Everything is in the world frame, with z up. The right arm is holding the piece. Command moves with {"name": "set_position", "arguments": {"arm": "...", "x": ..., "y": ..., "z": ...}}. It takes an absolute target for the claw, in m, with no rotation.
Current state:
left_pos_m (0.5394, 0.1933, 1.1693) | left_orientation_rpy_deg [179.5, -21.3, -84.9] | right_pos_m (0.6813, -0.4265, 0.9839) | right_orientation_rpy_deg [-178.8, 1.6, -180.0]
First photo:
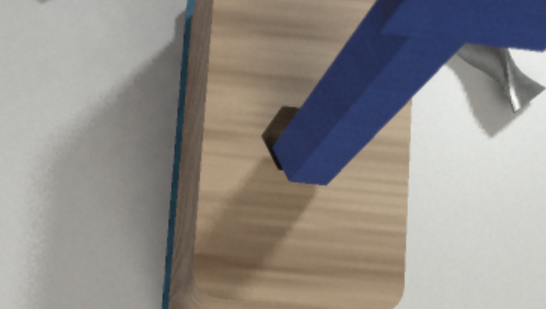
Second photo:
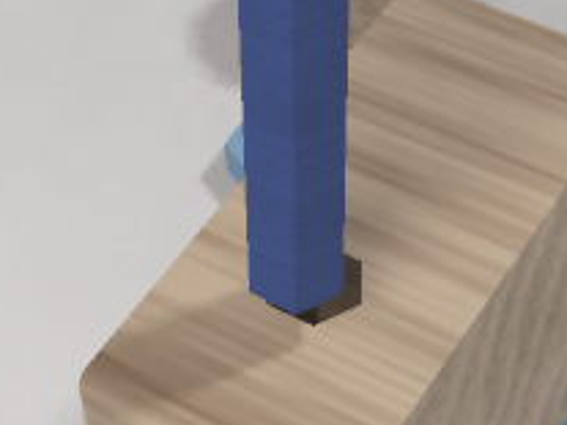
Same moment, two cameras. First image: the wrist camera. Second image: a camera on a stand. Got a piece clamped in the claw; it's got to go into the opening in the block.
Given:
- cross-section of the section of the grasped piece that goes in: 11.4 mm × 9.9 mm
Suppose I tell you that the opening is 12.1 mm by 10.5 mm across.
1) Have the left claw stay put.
{"name": "set_position", "arguments": {"arm": "left", "x": 0.5394, "y": 0.1933, "z": 1.1693}}
